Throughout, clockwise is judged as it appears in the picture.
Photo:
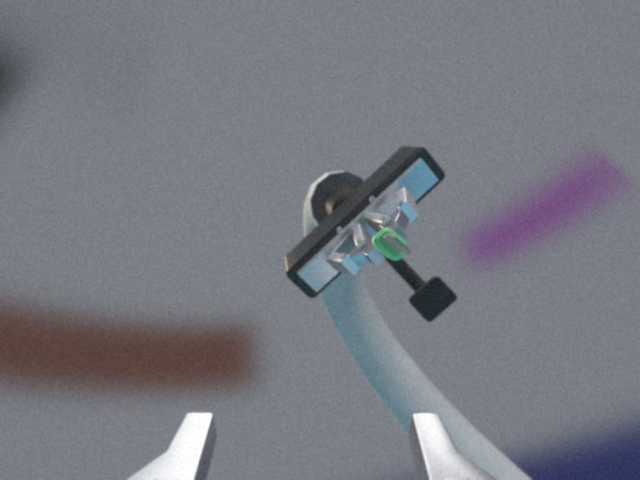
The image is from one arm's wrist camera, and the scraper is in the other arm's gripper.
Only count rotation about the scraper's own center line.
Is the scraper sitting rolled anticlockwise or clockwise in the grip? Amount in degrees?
4° anticlockwise
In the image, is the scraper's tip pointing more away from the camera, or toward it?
toward
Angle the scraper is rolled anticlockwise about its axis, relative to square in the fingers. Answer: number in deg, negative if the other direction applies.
4
